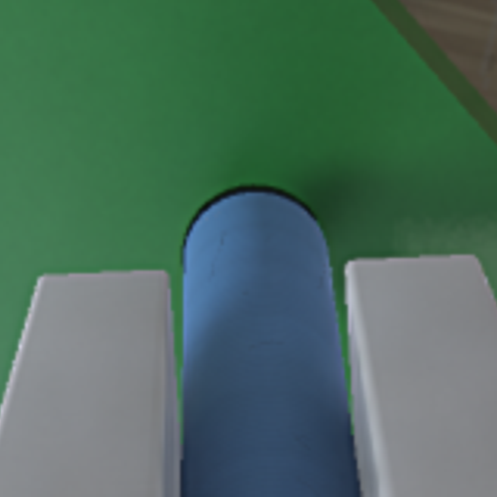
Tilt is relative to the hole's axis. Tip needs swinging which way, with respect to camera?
Away from the camera.
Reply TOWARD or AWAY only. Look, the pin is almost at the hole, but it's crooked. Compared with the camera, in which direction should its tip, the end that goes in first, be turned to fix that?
AWAY
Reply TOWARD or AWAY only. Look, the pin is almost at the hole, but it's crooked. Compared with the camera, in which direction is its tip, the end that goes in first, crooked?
TOWARD
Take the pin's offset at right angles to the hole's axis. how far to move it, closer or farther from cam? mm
farther, 1 mm
